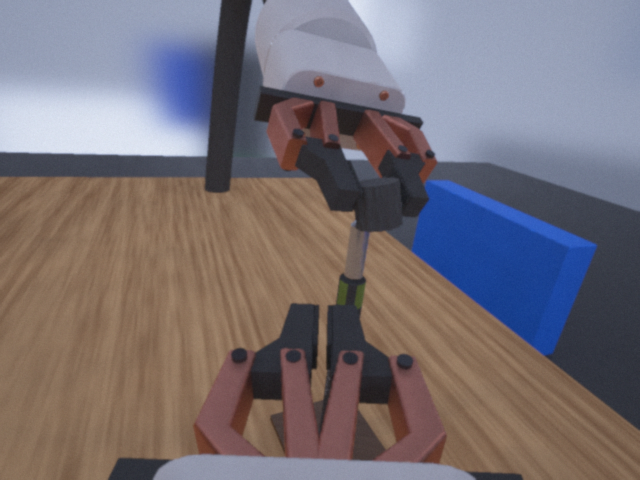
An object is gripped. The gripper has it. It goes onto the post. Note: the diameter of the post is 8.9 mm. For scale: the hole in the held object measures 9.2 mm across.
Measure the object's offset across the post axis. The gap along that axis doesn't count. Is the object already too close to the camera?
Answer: Yes
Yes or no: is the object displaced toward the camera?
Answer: Yes
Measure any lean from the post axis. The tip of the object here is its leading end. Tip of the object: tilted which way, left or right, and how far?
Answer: 14° to the right
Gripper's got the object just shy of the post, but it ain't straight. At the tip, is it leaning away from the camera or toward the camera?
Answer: Toward
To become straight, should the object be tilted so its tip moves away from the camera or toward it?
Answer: It should be tilted so its tip moves away from the camera.
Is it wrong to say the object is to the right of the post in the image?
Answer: No
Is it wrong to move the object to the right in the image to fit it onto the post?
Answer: Yes
